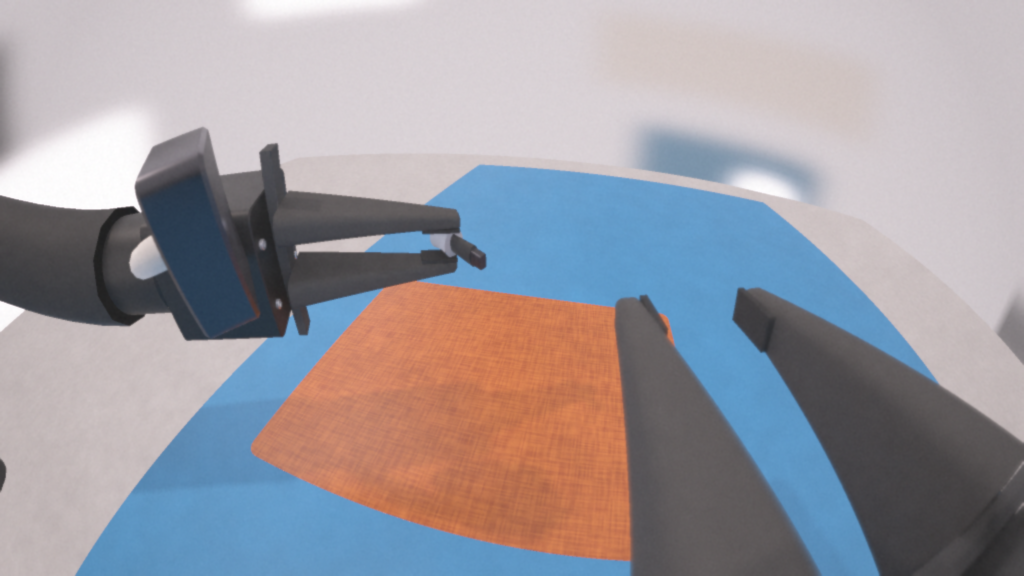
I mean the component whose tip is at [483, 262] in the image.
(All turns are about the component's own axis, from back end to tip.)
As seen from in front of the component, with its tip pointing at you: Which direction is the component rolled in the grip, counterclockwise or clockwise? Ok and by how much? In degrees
Counterclockwise, 11°

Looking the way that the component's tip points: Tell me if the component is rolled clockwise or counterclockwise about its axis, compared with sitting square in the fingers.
Clockwise
